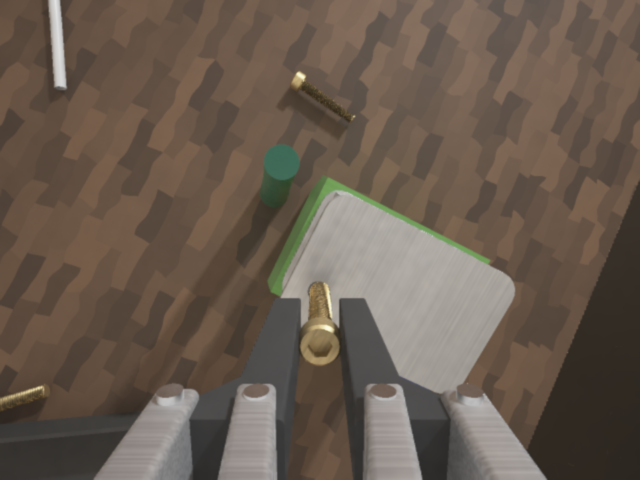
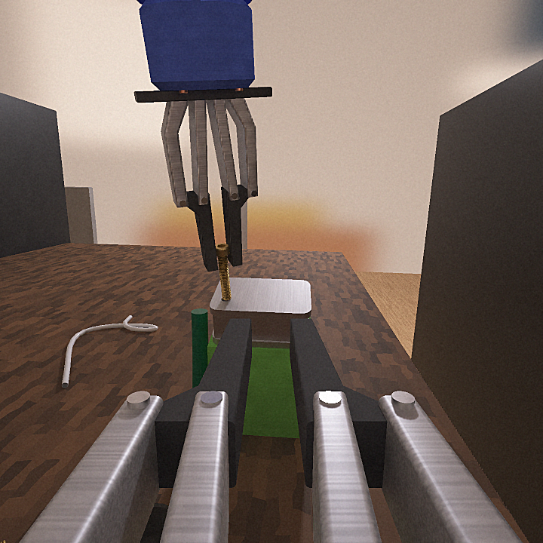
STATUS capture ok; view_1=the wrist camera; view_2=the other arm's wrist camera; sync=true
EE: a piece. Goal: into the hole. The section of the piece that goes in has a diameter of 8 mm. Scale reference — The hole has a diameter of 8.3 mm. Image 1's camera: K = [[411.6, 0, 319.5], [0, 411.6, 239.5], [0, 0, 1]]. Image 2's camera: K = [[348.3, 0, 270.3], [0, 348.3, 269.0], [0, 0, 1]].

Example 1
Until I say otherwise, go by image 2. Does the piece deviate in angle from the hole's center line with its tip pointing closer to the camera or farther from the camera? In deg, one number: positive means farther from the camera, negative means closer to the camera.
2
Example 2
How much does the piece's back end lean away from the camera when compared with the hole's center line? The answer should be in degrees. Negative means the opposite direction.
-2
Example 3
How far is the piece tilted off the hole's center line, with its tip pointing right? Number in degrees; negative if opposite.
2
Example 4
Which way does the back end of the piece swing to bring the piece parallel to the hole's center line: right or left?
right
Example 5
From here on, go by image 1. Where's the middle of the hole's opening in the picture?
(318, 291)
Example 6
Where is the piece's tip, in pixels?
(320, 290)
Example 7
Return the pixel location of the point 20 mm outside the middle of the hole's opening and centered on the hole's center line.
(320, 308)
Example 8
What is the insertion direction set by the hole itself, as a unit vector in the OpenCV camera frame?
[-0.04, -0.18, 0.98]
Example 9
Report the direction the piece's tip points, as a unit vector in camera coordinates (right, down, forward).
[0.00, -0.19, 0.98]
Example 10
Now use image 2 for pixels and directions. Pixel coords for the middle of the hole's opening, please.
(226, 298)
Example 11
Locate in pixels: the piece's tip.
(226, 298)
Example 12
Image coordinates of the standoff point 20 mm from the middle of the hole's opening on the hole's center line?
(224, 278)
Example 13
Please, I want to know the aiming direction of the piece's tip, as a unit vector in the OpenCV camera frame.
[0.03, 0.88, 0.47]
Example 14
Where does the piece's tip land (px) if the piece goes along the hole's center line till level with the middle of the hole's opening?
(226, 298)
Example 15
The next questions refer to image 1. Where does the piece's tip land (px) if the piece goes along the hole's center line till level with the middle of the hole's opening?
(319, 290)
